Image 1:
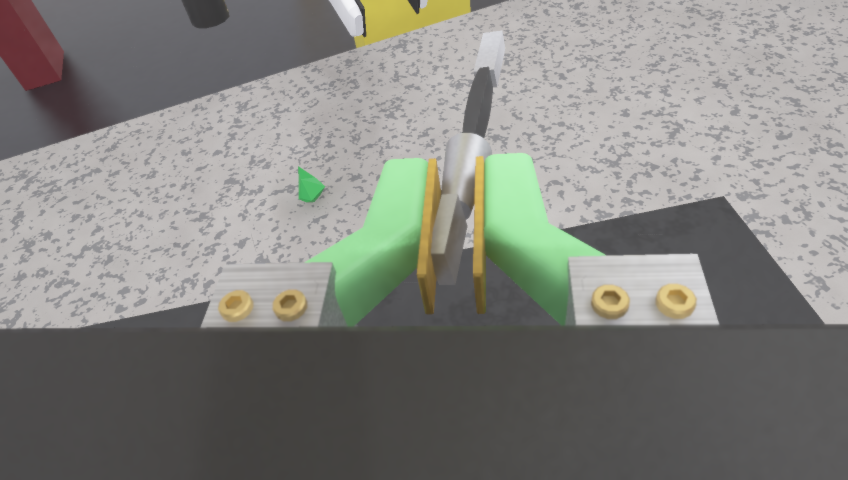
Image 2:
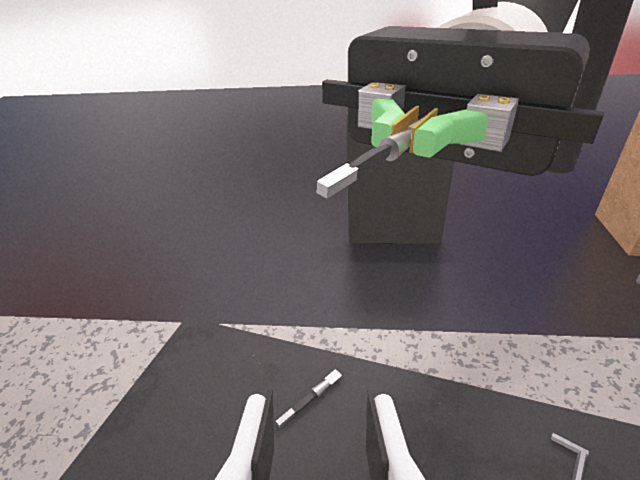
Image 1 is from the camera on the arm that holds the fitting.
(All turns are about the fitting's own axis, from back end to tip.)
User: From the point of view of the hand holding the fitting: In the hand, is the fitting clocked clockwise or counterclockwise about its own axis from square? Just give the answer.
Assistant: counterclockwise

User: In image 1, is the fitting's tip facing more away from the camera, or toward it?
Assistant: away

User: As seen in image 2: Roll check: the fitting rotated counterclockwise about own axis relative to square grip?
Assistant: no

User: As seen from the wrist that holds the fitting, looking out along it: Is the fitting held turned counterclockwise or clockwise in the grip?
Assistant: counterclockwise
